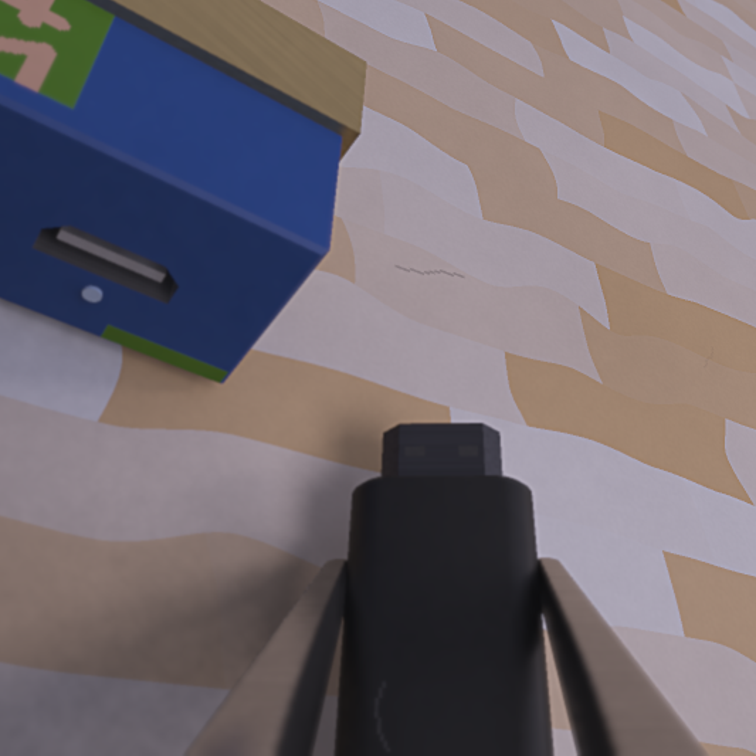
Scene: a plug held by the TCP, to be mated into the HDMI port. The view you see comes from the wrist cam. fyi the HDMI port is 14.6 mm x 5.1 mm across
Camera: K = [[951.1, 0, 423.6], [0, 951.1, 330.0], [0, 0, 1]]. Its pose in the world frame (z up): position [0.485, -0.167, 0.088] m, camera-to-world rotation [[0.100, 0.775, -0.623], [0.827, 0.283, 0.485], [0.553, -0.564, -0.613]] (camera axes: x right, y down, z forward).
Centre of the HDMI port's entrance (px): (110, 262)
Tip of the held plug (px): (441, 432)
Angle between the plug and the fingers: 42°
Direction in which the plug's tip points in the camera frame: [0.01, -0.73, 0.68]
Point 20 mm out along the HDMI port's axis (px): (58, 416)
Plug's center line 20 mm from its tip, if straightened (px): (442, 585)
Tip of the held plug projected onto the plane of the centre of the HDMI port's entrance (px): (441, 412)
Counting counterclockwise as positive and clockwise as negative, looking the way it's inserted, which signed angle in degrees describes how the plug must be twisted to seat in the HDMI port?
-35°
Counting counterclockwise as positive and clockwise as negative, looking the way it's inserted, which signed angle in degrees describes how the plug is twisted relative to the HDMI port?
35°
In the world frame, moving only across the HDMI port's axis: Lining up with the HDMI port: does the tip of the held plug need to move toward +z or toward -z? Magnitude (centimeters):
0.16 cm +z
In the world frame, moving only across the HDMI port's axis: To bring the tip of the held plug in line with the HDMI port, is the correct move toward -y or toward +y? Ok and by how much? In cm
4.21 cm -y
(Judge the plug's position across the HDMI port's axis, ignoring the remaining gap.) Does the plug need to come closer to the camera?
Yes.
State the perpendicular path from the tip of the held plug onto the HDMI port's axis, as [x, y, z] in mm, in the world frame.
[-5.4, -42.1, 1.6]
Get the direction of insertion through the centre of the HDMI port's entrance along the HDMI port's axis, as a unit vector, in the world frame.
[-0.99, 0.13, 0.00]
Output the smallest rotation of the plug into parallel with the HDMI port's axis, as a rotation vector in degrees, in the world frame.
[0, 0, 0]
